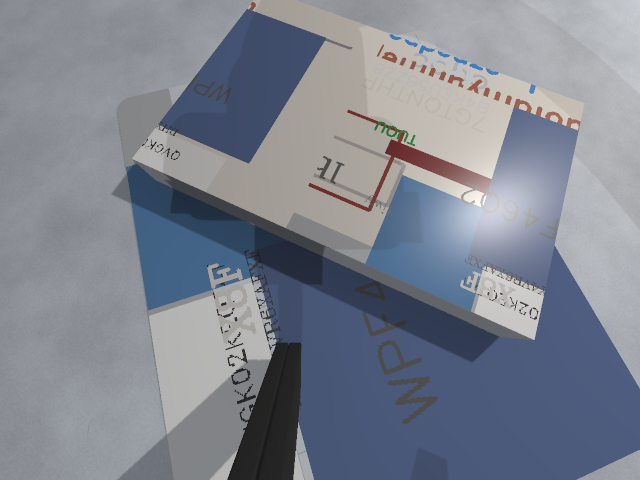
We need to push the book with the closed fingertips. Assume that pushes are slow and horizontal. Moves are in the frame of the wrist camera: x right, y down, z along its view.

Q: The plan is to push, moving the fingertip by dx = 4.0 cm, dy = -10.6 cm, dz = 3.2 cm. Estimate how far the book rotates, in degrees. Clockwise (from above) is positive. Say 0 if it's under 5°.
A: 0

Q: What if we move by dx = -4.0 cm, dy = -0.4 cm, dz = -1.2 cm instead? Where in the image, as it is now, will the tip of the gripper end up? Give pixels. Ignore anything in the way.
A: (178, 372)

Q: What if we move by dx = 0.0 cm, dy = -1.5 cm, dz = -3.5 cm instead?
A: (274, 376)

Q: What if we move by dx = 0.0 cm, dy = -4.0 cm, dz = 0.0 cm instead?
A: (288, 274)

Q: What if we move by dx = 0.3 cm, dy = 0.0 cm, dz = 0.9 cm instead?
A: (298, 359)

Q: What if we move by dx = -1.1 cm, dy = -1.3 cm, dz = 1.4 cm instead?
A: (269, 327)
